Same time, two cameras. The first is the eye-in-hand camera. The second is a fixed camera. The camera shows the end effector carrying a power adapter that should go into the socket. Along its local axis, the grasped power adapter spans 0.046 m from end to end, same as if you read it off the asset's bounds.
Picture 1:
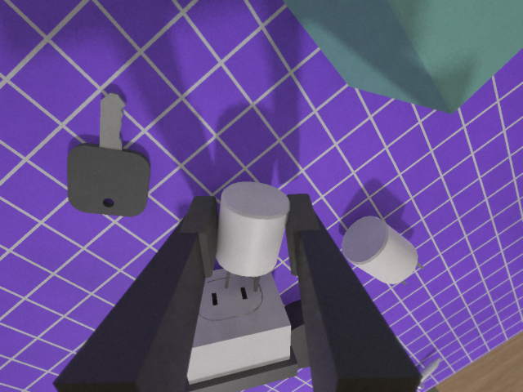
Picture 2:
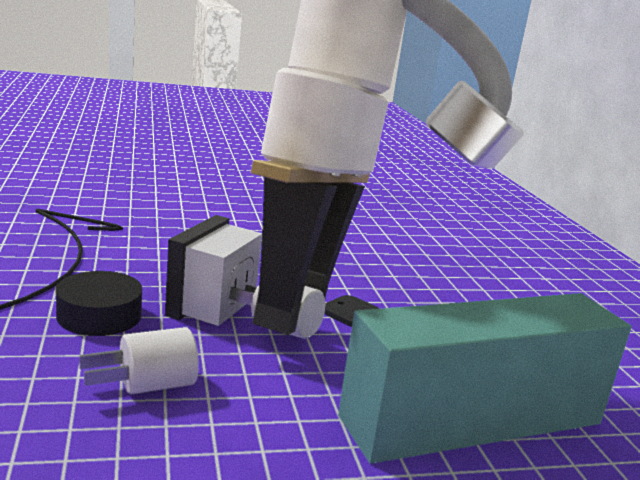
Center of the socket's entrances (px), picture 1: (229,296)
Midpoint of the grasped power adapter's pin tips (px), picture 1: (241,285)
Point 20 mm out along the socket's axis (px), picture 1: (225,260)
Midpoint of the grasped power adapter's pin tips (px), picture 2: (237,291)
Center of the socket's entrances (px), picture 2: (241,280)
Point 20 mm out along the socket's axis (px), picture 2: (275,290)
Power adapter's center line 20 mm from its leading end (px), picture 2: (268,300)
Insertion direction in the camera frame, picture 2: [-0.92, -0.24, 0.32]
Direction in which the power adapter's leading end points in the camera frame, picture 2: [-0.85, -0.21, 0.49]
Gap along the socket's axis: 1.5 mm
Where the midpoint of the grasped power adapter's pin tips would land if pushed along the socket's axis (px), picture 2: (235,290)
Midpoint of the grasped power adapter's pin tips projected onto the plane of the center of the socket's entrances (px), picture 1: (241,287)

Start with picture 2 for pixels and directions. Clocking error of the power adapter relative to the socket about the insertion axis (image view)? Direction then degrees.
CW 13 deg

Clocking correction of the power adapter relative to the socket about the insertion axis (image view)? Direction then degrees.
CCW 13 deg

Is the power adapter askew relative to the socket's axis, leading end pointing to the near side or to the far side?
Far side

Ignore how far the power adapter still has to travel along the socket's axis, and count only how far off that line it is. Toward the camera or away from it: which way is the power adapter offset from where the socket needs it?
Toward

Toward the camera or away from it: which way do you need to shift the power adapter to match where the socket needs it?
Away

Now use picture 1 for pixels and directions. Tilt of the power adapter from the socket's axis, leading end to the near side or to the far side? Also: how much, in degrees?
Far side, 4°

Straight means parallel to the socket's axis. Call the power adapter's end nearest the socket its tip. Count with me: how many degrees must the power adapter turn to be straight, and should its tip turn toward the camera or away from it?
4 degrees, toward the camera.
